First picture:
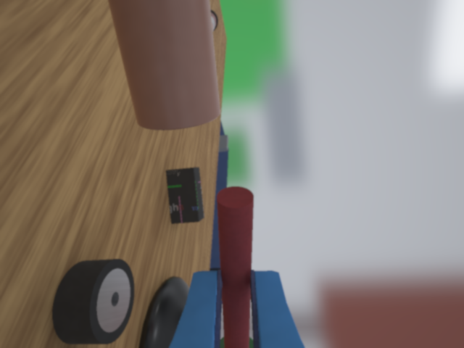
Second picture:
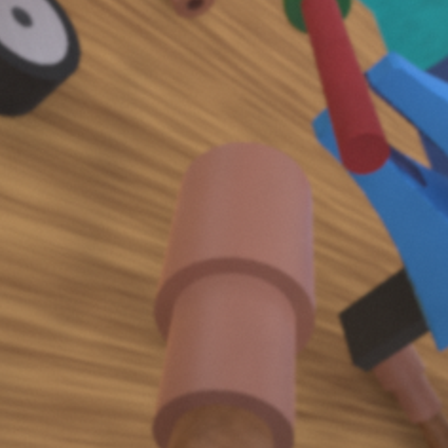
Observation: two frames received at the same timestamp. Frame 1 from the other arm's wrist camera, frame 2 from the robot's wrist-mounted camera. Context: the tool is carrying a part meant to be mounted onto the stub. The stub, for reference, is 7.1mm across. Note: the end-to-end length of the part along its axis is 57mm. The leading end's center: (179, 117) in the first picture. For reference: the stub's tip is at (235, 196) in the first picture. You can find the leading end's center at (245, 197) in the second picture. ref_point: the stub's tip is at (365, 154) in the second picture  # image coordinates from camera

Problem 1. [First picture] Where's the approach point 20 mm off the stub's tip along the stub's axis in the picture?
(234, 90)
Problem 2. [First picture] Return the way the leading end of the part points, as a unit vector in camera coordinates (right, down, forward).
[0.08, 0.89, 0.45]
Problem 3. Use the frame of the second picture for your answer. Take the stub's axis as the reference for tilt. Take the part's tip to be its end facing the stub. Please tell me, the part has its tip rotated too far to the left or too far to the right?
Too far to the right.
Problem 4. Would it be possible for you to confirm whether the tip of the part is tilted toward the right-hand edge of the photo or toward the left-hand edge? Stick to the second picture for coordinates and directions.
It is tilted toward the right-hand edge.
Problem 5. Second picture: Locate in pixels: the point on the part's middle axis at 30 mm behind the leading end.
(228, 371)
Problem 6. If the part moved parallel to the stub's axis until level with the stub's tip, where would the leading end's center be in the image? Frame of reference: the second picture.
(242, 152)
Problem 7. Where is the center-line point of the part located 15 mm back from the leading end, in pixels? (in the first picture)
(166, 39)
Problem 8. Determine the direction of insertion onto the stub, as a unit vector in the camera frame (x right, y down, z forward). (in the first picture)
[0.01, 0.86, 0.51]
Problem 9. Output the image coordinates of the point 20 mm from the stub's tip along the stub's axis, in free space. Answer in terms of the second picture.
(392, 241)
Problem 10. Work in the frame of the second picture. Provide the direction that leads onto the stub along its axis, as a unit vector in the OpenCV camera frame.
[0.00, -0.61, 0.79]
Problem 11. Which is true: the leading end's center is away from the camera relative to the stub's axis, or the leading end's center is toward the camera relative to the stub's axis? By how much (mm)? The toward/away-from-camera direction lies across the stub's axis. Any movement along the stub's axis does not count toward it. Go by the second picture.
Toward, 4.4 mm
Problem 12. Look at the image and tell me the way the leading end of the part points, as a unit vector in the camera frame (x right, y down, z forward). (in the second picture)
[0.09, -0.61, 0.79]
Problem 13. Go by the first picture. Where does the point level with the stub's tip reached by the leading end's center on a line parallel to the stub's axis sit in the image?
(184, 163)
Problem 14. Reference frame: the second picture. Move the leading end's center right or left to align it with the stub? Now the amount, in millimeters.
Right, 17.3 mm
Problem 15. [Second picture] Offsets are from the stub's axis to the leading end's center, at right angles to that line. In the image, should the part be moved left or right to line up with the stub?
Right
